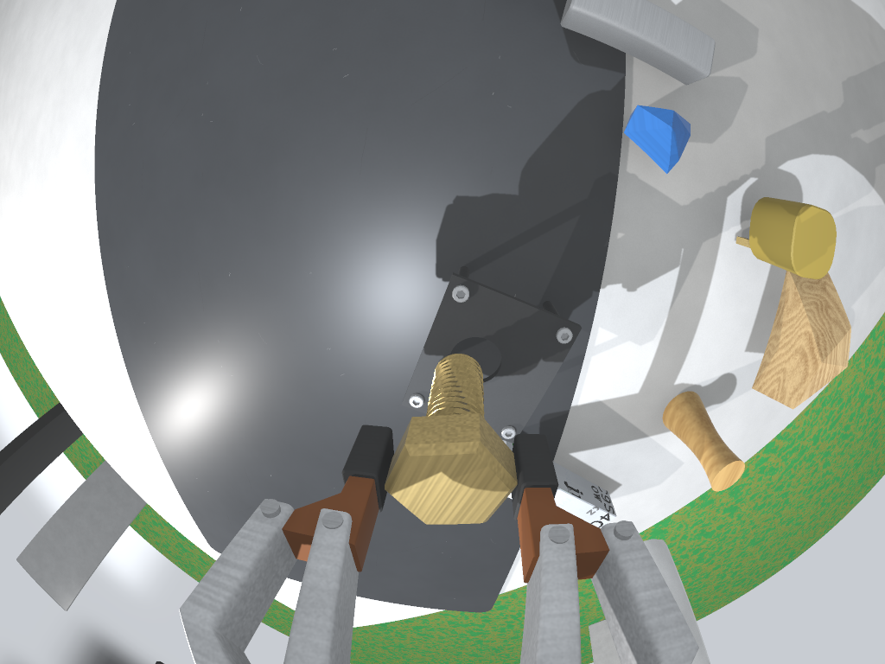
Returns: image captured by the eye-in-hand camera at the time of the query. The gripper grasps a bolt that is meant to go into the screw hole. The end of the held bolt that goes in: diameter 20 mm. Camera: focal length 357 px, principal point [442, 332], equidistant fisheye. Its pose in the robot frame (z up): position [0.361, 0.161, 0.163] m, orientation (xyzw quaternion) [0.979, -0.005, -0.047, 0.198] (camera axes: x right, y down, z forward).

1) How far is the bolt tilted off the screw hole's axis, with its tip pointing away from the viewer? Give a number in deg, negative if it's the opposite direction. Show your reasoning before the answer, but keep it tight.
If it were straight, the bolt would be seen about 30° from end-on
It's seen about 29° from end-on
Its tail end leans 30 - 29 = 1° toward the viewer, so its tip points away from the viewer
Answer: 1
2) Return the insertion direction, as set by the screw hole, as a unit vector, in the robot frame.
[0.00, 0.00, -1.00]
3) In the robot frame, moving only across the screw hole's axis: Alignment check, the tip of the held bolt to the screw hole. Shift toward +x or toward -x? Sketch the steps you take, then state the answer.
Move to the right ≈ 6.6 mm, along [1.00, -0.05, 0.00]
Move away from the viewer ≈ -6.2 mm, along [-0.05, -1.00, 0.00]
x: 6.6 × 1.0 + -6.2 × -0.05 = 6.9 mm
Answer: +x
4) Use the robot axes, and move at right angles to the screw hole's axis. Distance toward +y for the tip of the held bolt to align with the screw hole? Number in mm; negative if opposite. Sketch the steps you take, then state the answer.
Move to the right ≈ 6.6 mm, along [1.00, -0.05, 0.00]
Move away from the viewer ≈ -6.2 mm, along [-0.05, -1.00, 0.00]
y: 6.6 × -0.05 + -6.2 × -1.0 = 5.9 mm
Answer: 5.9
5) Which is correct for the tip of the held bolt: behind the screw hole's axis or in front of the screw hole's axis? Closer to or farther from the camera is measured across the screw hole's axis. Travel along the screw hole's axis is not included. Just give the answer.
behind
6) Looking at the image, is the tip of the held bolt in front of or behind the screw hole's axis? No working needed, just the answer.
behind
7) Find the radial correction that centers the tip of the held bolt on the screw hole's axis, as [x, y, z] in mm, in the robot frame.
[6.9, 5.8, 0.0]
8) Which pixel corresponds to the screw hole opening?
[475, 361]
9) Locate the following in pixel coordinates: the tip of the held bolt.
[458, 374]
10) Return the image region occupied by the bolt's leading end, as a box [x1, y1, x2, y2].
[436, 354, 480, 392]
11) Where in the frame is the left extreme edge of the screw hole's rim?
[449, 359]
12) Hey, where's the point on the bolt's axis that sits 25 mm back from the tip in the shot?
[455, 408]
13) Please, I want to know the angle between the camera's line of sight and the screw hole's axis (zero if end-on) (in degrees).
28°
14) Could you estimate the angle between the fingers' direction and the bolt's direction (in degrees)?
0°
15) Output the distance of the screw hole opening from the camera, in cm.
14.3 cm
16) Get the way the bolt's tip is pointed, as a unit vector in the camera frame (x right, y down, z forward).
[0.08, -0.37, 0.92]
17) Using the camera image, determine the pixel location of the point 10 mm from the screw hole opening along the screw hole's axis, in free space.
[475, 373]
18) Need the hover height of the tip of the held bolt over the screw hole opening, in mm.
0.3 mm
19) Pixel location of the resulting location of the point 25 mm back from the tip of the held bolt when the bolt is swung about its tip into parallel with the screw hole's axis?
[455, 409]
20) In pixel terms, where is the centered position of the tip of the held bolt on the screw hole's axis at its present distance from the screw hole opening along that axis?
[475, 361]
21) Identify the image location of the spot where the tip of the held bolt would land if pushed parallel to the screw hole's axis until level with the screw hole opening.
[458, 373]
